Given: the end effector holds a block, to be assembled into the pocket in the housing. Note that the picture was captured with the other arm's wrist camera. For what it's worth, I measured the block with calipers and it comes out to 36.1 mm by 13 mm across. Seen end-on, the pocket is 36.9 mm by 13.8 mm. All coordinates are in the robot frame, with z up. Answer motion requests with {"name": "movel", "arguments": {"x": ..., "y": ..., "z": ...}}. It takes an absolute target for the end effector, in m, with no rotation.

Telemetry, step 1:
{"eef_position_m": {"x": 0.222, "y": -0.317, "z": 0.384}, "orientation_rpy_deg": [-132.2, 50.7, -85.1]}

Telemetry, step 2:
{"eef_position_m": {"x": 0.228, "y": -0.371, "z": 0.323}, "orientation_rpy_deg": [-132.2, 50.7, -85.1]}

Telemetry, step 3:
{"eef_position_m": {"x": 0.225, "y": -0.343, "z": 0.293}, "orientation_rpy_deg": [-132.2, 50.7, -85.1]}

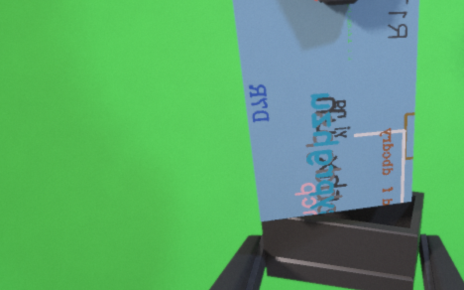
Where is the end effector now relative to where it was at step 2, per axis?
{"x": -0.003, "y": 0.028, "z": -0.030}
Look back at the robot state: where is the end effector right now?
{"x": 0.225, "y": -0.343, "z": 0.293}
